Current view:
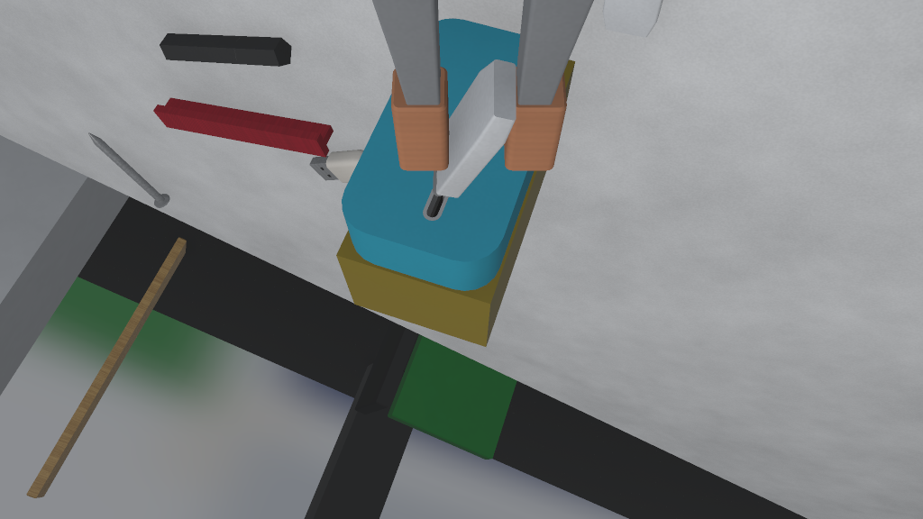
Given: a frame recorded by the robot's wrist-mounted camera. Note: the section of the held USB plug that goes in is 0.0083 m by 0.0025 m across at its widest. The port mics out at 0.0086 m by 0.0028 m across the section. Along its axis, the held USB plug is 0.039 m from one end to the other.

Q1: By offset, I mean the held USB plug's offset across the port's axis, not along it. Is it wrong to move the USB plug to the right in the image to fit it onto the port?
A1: Yes

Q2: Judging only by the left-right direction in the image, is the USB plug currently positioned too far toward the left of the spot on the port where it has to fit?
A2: No

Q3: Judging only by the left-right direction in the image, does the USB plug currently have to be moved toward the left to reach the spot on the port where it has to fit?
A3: Yes

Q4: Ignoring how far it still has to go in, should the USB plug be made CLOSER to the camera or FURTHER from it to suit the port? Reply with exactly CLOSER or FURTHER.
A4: FURTHER

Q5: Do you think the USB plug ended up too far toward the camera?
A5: Yes

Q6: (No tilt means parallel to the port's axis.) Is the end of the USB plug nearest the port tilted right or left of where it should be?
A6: left

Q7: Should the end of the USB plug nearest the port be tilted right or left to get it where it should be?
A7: right

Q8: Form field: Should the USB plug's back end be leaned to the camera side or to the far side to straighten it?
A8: The back end should be leaned 9° to the far side.

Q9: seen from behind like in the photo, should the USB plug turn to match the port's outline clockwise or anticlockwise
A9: clockwise

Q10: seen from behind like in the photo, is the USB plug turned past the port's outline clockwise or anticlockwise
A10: anticlockwise
